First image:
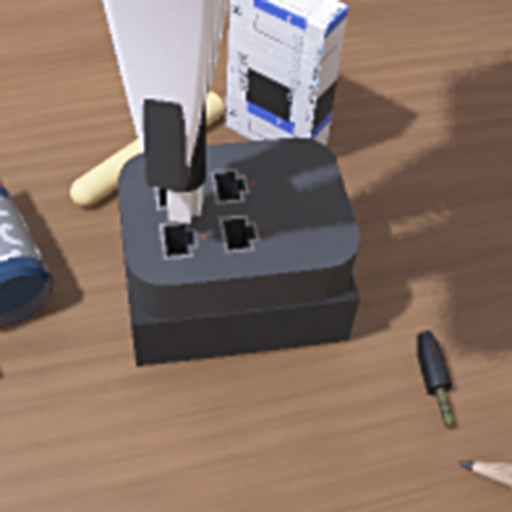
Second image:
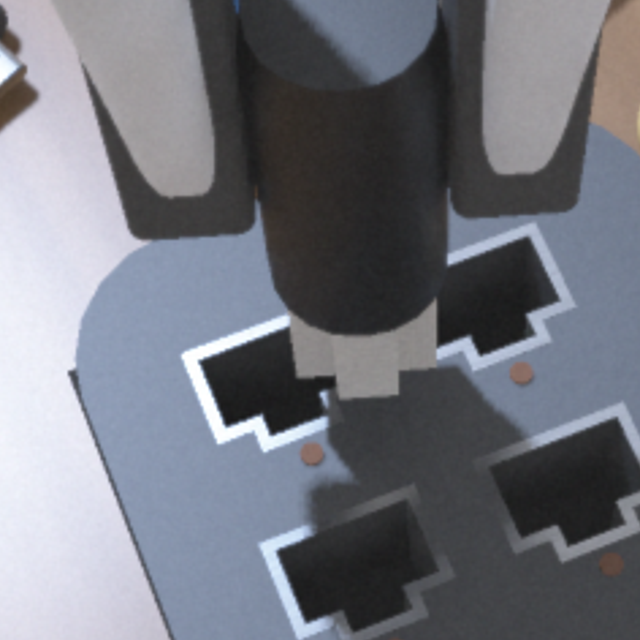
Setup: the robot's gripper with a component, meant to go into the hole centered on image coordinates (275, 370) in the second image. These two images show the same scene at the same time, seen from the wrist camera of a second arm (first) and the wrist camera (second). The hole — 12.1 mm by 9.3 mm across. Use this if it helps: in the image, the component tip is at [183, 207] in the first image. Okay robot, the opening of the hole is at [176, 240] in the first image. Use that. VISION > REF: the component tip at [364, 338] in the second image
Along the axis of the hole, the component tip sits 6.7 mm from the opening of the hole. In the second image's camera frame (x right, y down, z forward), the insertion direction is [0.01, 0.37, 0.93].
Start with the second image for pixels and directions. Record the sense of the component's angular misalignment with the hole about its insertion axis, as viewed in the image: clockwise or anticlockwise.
clockwise

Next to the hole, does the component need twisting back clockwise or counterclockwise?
counterclockwise

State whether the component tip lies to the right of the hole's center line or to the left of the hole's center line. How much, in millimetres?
7.8 mm right

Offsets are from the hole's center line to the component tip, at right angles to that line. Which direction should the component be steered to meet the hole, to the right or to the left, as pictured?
It should be steered to the left.

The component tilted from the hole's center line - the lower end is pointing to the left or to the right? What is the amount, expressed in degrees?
0°

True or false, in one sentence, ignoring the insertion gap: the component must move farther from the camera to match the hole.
True, it must move farther from the camera.

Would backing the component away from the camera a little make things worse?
No

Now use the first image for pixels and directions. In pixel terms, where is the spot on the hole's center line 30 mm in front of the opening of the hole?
[174, 177]

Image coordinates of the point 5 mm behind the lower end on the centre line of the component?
[182, 197]

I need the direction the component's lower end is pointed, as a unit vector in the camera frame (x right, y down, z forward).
[-0.03, 0.65, 0.76]

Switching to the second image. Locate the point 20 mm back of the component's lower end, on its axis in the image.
[355, 221]

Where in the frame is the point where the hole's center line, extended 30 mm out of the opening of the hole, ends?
[247, 201]

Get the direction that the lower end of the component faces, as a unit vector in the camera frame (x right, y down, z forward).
[0.01, 0.38, 0.93]

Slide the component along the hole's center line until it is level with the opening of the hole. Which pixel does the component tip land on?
[367, 370]

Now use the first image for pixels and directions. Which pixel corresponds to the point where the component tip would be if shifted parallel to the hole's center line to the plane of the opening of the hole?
[183, 220]

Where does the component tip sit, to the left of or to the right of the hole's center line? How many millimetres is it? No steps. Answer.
2.4 mm right

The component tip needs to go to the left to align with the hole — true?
yes
